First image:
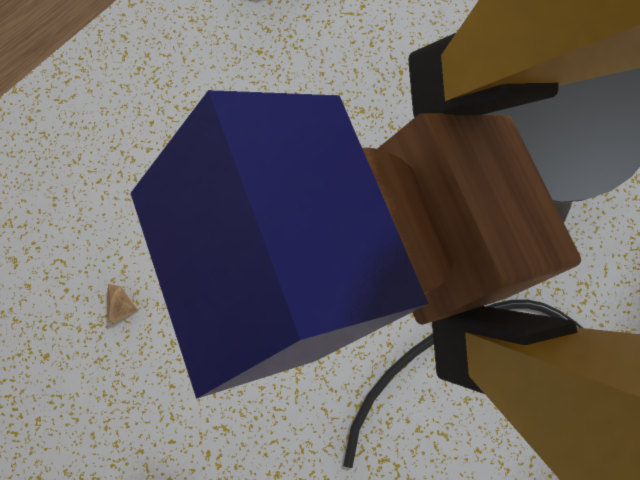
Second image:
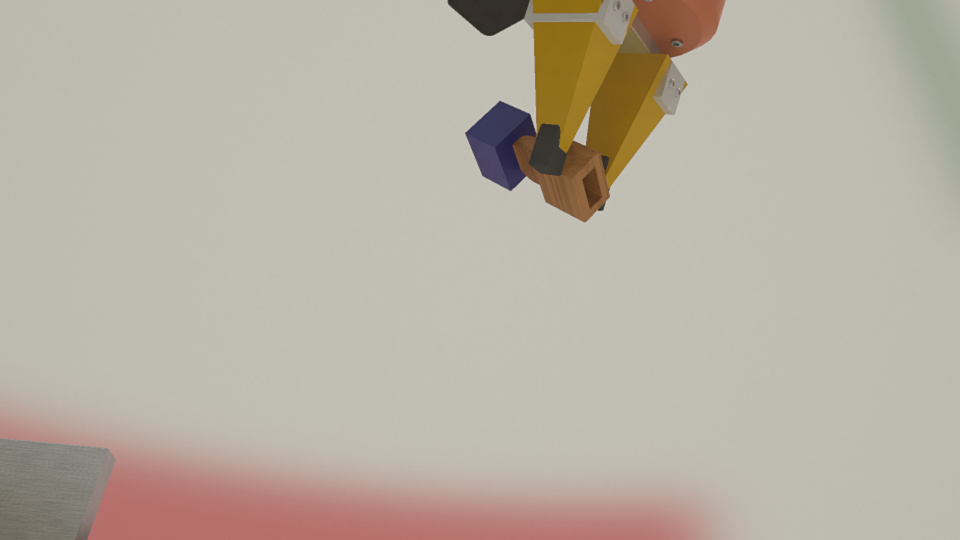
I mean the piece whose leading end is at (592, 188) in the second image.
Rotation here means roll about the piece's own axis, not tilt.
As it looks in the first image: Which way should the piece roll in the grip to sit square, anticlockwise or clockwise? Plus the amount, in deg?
clockwise, 24°
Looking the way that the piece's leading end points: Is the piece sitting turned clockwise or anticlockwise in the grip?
anticlockwise
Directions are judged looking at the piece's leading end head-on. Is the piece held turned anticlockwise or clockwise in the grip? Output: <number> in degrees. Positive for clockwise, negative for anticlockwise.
24
